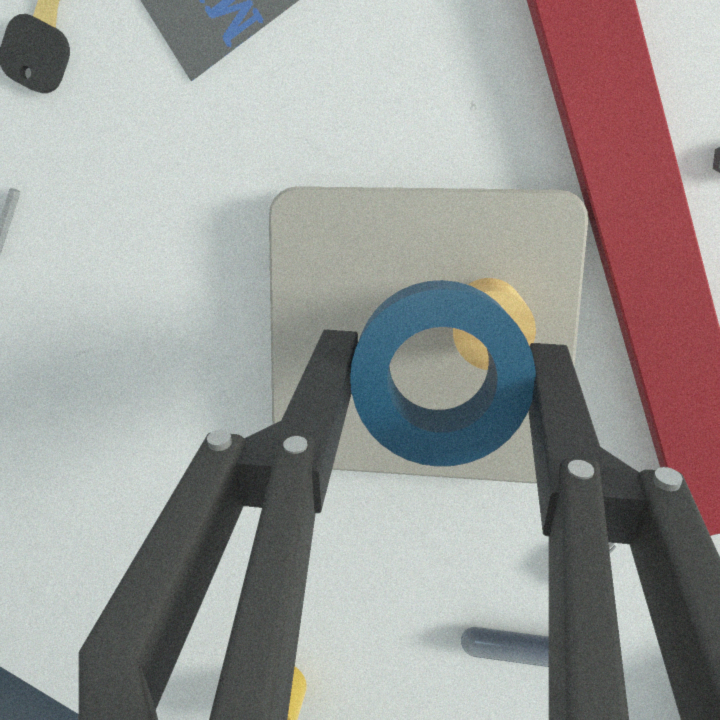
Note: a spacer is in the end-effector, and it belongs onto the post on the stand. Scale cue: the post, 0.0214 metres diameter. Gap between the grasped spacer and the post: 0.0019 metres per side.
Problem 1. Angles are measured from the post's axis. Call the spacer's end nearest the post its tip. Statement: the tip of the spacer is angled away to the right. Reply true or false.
false

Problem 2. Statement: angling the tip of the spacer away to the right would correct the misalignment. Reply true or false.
true

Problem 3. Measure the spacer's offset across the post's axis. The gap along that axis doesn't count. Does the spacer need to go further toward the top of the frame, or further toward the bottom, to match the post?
Further toward the top

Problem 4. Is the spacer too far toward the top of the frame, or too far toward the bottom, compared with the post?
Too far toward the bottom

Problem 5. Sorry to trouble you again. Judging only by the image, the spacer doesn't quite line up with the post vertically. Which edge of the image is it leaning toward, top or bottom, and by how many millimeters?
Bottom, 7 mm

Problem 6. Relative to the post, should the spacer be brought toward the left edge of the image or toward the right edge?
It should be brought toward the right edge.

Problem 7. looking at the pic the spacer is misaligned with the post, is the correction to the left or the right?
to the right

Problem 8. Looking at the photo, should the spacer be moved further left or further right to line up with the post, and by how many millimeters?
Further right, 14 mm
